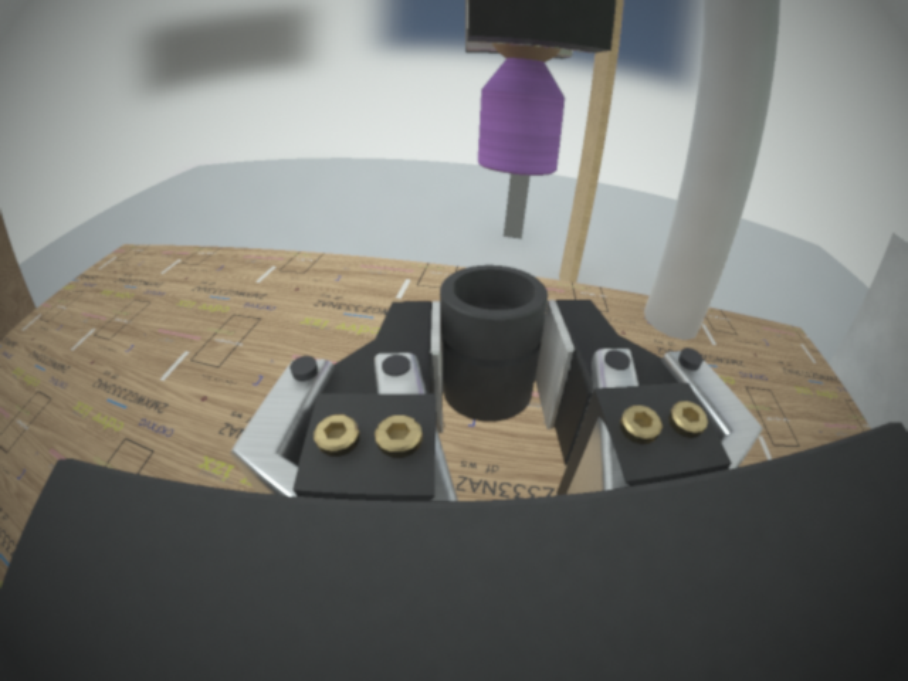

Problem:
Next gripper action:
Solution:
Tilt the held part's back end 2.1° to the left, pivoting on its leading end. Shift the held part 0.0033 m to the left and 0.0116 m toward the viewer. Then guide it straight in.
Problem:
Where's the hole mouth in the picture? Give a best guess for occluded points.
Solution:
[494, 287]
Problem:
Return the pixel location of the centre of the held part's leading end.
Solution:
[517, 166]
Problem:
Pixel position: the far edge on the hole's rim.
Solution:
[496, 269]
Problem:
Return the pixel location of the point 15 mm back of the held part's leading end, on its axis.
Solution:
[523, 96]
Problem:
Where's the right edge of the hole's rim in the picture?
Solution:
[535, 291]
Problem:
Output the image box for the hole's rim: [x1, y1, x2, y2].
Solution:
[452, 269, 535, 310]
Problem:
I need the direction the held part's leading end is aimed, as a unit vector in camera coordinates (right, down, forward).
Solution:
[-0.03, 0.80, 0.60]
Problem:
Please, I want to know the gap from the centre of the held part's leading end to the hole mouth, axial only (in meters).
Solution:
0.0228 m
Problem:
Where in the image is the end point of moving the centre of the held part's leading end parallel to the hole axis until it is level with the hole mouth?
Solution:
[510, 264]
